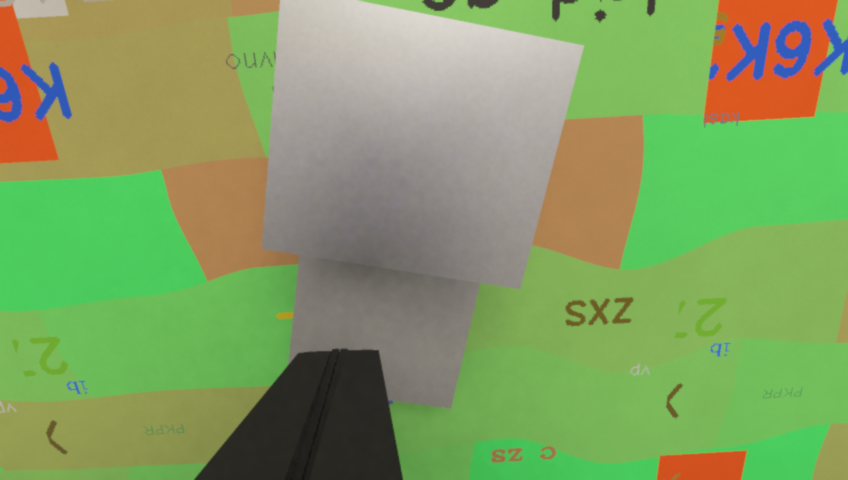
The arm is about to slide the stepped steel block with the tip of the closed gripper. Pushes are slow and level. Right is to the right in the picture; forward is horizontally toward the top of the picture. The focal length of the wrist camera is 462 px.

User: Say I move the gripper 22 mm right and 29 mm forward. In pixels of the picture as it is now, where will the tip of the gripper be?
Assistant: (452, 219)

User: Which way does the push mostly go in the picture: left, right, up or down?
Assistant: up

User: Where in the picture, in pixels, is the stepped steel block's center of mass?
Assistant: (405, 185)

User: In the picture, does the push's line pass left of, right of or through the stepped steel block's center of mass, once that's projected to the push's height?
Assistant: Right of it

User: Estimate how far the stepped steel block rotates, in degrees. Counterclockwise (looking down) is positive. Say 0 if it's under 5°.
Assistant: 12

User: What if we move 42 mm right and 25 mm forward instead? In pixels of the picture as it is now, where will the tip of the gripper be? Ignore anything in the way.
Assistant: (558, 242)

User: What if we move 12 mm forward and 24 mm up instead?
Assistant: (311, 380)

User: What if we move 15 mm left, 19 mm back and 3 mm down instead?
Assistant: (281, 428)

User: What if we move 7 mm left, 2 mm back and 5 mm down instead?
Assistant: (313, 356)

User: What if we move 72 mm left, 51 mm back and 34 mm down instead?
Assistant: (128, 445)
